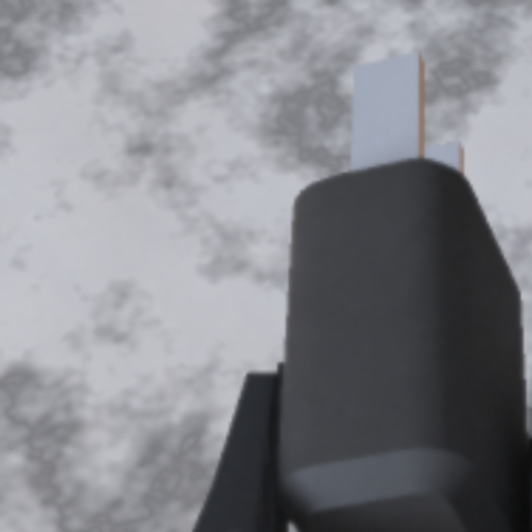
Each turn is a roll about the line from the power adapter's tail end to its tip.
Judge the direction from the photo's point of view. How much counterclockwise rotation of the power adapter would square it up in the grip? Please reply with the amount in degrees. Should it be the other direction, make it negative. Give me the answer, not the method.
-18
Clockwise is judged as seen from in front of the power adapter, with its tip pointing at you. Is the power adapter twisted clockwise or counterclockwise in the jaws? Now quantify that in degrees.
18° clockwise
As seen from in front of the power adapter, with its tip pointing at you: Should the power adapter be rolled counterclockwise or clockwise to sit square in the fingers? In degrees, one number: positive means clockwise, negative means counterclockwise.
-18
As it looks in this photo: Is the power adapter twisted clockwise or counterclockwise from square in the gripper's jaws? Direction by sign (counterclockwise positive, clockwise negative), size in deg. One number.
18
